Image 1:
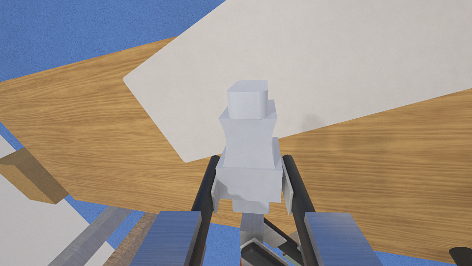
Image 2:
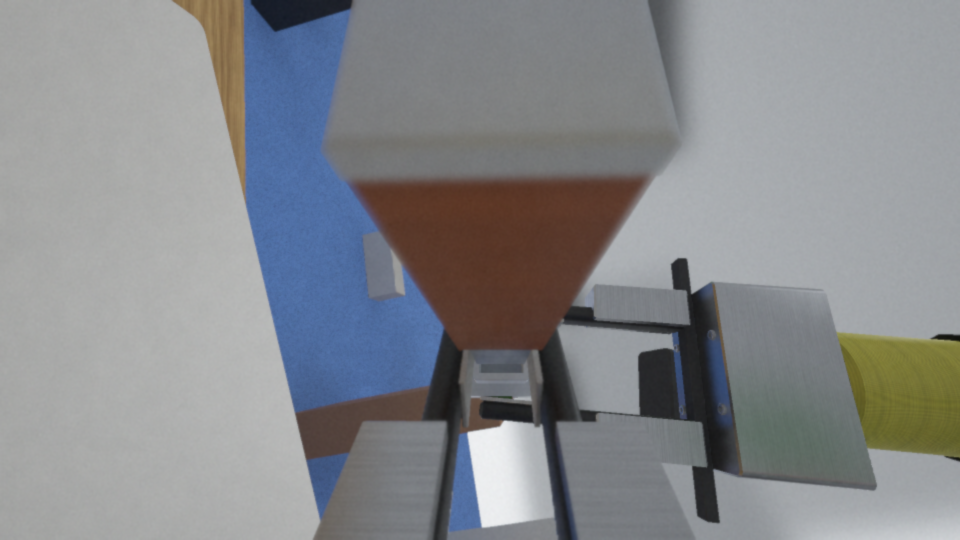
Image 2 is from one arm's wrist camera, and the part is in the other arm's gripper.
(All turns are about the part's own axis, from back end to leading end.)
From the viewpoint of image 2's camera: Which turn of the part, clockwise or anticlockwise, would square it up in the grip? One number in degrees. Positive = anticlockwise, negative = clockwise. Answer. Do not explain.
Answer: -5
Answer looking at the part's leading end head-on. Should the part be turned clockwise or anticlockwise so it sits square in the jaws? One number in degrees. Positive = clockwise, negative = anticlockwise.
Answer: +5
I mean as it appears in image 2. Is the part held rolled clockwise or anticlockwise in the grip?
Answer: anticlockwise
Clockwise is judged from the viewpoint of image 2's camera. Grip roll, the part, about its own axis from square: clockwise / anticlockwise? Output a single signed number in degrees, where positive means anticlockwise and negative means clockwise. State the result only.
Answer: +5
